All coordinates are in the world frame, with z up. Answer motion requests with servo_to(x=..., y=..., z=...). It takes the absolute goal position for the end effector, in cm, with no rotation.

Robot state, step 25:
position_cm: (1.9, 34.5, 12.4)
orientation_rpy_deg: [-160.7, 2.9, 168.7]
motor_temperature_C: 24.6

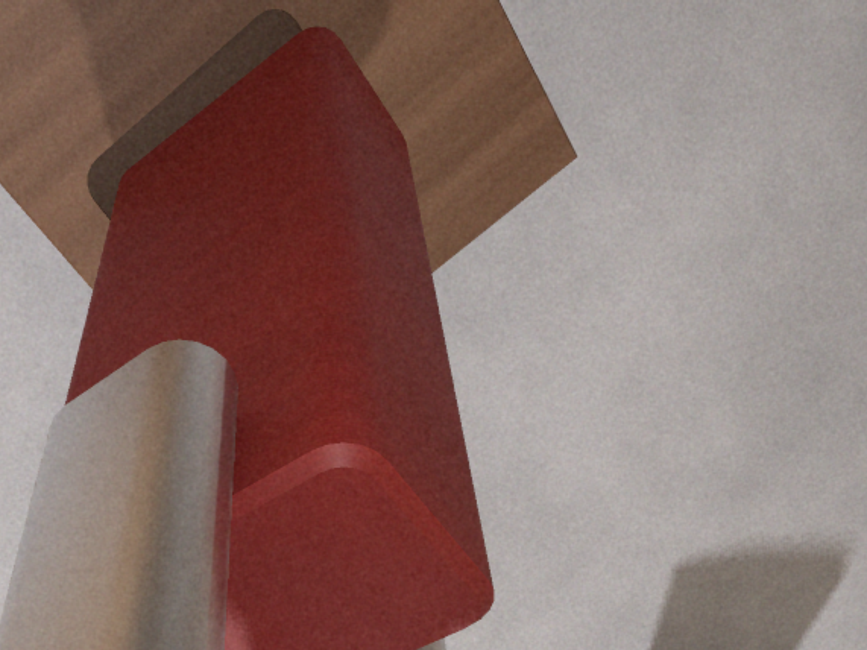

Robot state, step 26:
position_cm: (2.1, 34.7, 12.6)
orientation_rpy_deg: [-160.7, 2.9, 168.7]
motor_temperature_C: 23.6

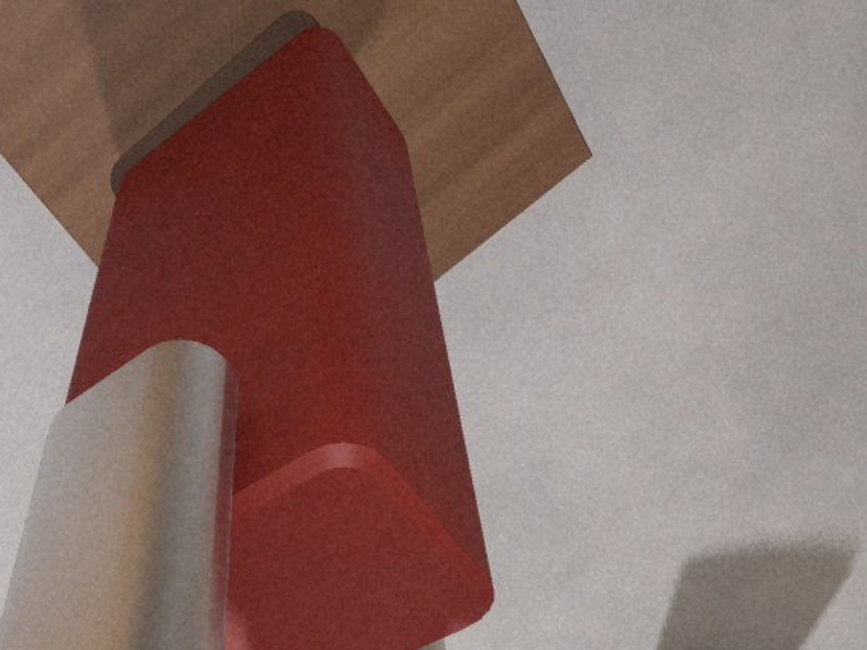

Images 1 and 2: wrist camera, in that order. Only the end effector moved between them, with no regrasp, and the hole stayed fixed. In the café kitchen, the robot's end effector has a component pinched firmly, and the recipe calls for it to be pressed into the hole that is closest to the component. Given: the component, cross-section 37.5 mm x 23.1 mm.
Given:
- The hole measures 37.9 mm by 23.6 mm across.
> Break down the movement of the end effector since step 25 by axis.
(0.2, 0.2, 0.2)
